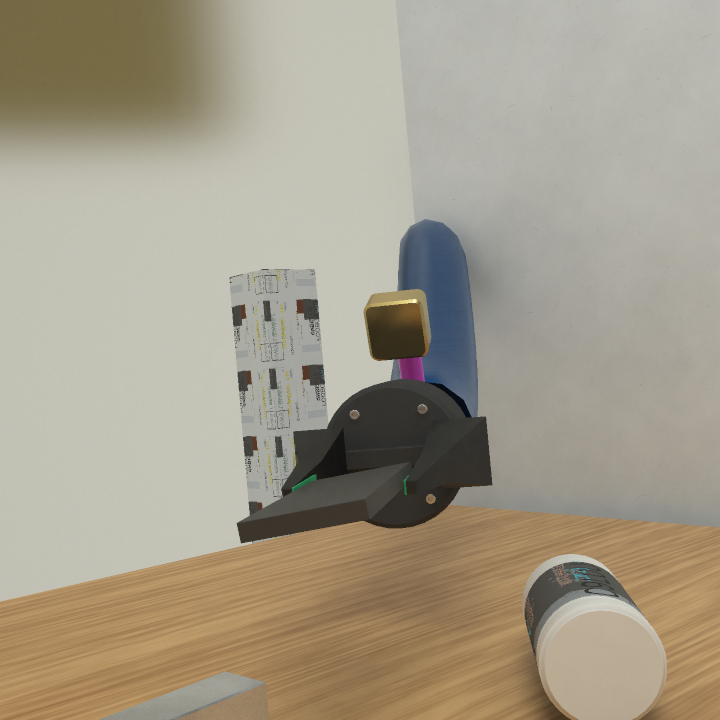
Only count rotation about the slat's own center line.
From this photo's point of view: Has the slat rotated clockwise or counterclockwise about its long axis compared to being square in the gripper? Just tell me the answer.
counterclockwise
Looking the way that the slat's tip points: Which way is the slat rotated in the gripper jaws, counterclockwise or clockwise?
clockwise
